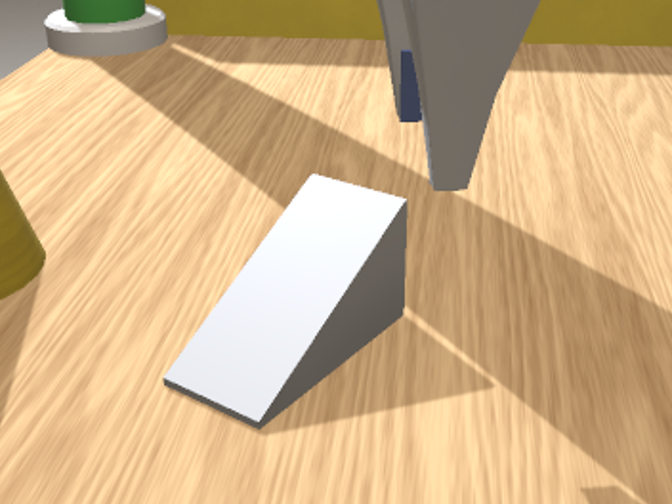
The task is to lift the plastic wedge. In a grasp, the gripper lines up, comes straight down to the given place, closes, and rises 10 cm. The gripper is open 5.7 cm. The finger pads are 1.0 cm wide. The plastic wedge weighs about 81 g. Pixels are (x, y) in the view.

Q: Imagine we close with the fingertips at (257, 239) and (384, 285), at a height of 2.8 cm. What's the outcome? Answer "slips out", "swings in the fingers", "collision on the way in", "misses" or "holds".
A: holds
